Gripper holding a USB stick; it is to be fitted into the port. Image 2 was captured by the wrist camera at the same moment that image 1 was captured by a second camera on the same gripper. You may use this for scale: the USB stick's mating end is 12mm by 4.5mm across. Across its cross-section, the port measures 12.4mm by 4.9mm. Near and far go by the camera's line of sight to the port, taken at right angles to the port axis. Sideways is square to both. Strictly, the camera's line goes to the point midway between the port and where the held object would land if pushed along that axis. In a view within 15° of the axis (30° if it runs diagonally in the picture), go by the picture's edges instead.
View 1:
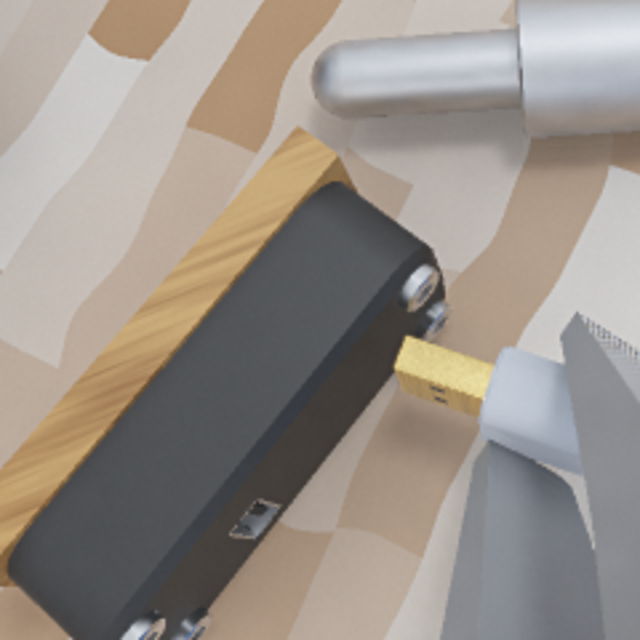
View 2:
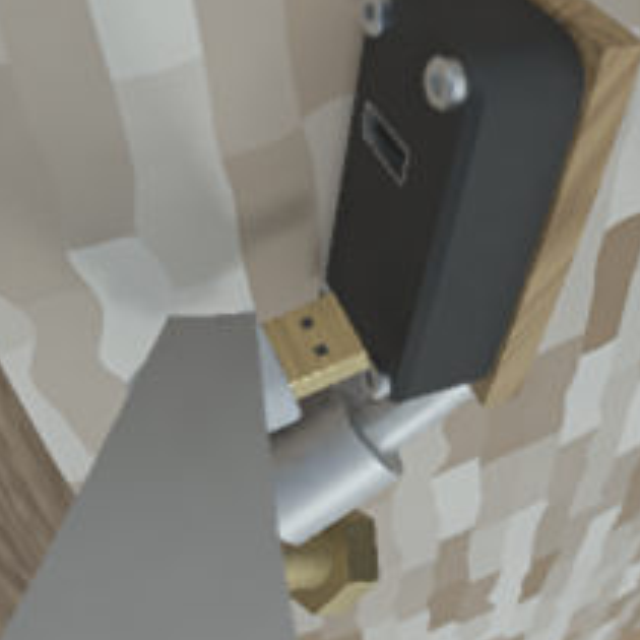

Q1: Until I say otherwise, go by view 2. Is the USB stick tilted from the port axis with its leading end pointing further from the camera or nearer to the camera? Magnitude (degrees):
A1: 13 degrees nearer

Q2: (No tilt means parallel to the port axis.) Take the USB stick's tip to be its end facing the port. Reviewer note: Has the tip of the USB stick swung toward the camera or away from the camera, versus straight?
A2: The tip has swung 13° toward the camera.

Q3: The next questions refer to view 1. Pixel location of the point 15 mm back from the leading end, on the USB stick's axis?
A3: (515, 402)

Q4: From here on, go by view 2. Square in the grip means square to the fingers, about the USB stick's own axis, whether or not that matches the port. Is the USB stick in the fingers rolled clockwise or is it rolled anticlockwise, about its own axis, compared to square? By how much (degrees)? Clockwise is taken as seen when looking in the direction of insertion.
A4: 27 degrees clockwise

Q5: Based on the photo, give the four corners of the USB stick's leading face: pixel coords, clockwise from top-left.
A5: (333, 291), (367, 351), (370, 367), (337, 307)

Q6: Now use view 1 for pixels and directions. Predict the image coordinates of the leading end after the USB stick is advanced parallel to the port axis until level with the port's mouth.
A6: (376, 342)

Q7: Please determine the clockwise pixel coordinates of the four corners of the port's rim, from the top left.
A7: (256, 501), (279, 507), (256, 537), (230, 533)

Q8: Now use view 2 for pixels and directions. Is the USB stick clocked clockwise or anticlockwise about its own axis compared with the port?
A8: clockwise

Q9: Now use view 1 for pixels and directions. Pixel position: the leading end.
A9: (403, 364)

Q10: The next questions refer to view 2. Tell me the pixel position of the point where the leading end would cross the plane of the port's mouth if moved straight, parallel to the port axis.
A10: (379, 322)

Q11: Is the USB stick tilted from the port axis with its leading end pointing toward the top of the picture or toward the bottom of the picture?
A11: up

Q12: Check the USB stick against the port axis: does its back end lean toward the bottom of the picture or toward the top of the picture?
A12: down

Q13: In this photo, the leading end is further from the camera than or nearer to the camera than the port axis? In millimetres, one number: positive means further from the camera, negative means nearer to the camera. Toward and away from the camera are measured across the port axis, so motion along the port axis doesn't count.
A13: 12.9

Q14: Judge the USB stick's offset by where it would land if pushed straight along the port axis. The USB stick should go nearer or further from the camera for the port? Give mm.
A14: Nearer, 12.9 mm.

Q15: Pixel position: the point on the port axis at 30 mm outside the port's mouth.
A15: (170, 172)

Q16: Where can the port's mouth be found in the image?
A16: (384, 142)

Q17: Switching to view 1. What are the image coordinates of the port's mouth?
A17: (256, 519)

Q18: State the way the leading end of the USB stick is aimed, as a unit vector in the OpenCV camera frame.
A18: [-0.94, -0.29, 0.19]

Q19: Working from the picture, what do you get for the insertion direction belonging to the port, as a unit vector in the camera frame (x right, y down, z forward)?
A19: [-0.78, -0.55, 0.28]

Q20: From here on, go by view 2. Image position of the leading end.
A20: (351, 328)

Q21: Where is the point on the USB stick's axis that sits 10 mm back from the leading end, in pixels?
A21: (289, 356)

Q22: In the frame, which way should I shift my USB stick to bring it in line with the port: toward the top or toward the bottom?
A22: top
